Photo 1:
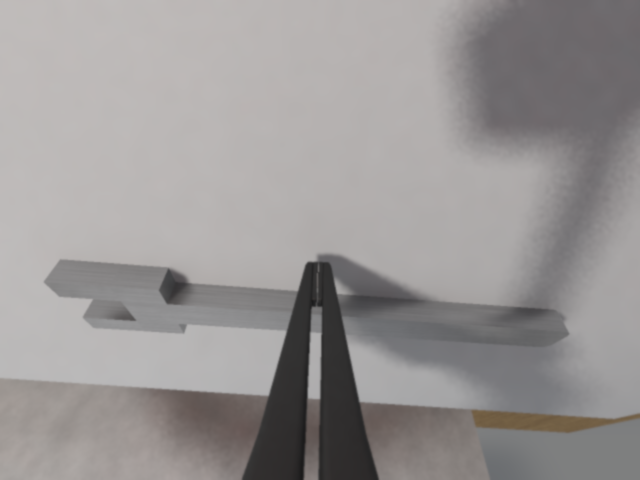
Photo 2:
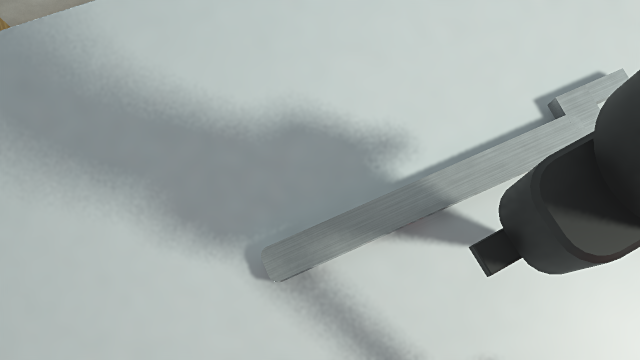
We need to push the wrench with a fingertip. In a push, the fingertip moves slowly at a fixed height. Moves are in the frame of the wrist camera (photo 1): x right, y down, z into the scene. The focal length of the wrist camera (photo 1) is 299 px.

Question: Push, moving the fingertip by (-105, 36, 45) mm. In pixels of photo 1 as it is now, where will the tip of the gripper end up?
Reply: (136, 321)

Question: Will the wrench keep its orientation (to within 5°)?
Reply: No.

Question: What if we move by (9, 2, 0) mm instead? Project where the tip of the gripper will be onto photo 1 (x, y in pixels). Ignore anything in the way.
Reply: (340, 269)

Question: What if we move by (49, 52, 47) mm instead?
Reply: (402, 348)
